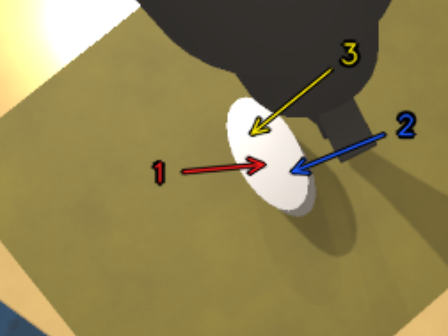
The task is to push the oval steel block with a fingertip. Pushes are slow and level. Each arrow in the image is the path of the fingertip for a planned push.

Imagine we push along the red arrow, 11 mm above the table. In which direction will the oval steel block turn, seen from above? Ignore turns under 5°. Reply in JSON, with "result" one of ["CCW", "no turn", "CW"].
{"result": "no turn"}
